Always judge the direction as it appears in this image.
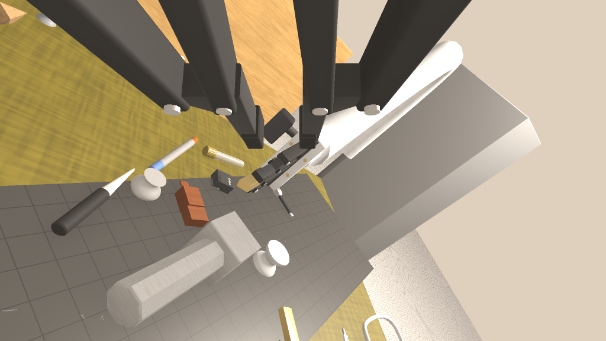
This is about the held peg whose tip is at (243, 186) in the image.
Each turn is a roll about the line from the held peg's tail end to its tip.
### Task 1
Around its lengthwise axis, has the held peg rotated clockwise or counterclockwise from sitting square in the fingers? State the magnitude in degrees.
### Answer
20° counterclockwise

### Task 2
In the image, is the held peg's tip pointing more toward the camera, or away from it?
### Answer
toward
